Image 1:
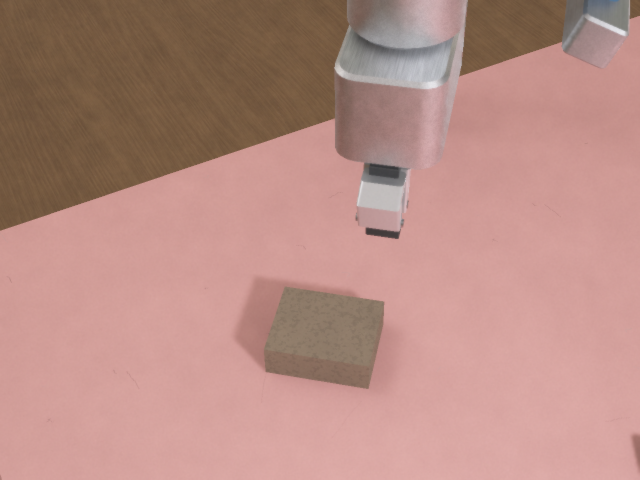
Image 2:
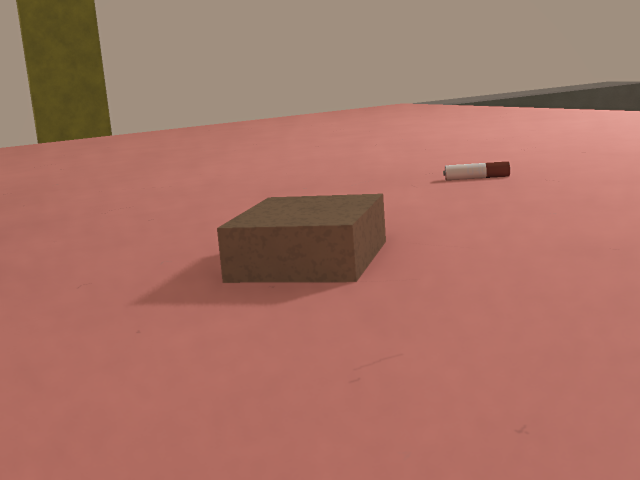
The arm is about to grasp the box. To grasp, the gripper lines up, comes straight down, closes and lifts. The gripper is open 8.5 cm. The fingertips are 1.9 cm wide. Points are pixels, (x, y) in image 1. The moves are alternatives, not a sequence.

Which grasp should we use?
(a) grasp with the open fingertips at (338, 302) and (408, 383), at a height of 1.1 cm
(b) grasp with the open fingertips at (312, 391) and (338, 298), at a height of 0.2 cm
(b)
